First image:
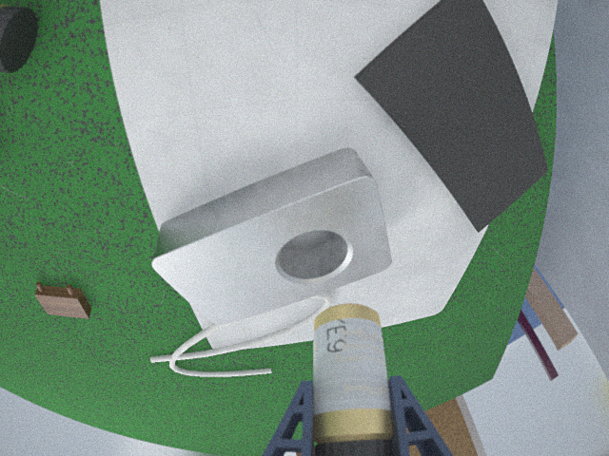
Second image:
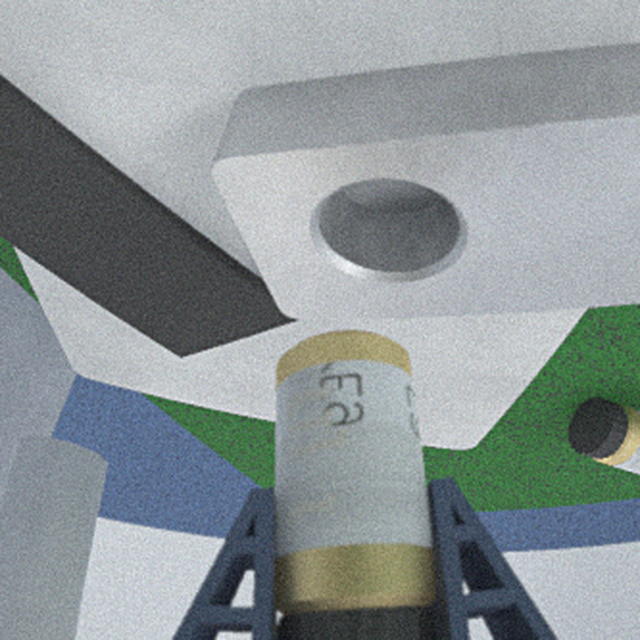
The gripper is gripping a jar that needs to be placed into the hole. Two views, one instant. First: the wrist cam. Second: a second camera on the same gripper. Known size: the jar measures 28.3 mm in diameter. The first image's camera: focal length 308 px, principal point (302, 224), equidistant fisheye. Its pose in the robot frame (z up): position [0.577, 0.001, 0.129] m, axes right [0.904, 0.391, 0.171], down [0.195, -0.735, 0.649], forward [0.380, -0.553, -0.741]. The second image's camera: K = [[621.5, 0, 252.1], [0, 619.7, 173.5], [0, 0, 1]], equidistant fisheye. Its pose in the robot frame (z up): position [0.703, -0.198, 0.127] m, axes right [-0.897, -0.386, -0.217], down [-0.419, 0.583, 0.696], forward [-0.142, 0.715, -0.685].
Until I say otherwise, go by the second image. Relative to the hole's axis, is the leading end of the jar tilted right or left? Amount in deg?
left, 11.3°
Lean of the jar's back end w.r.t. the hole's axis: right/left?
right
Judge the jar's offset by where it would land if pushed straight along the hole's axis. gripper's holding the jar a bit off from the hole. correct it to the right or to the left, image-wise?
to the right
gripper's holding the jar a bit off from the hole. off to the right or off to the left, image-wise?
to the left
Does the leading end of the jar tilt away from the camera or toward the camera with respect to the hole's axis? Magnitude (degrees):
away, 1.3°
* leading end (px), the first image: (346, 318)
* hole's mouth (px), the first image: (314, 259)
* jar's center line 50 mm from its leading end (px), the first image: (352, 433)
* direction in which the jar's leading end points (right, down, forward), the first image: [0.02, -0.69, 0.73]
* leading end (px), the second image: (342, 359)
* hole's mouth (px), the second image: (388, 235)
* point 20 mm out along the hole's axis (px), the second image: (381, 302)
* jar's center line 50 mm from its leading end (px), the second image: (355, 594)
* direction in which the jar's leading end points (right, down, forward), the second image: [0.02, -0.69, 0.73]
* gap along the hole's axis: 36 mm
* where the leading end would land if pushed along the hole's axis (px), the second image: (361, 231)
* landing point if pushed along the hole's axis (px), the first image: (327, 257)
